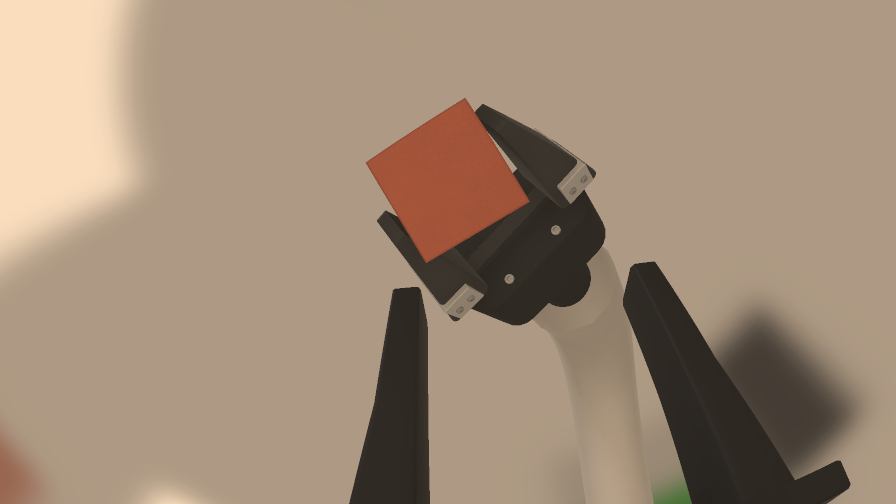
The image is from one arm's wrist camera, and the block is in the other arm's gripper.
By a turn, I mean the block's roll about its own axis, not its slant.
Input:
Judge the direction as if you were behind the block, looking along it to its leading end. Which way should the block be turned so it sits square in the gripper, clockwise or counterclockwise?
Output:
Clockwise
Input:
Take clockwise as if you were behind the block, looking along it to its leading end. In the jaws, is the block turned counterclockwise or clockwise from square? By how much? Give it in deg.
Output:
Counterclockwise, 16°
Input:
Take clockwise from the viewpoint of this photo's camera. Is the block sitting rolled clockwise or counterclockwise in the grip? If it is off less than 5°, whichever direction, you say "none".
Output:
Clockwise
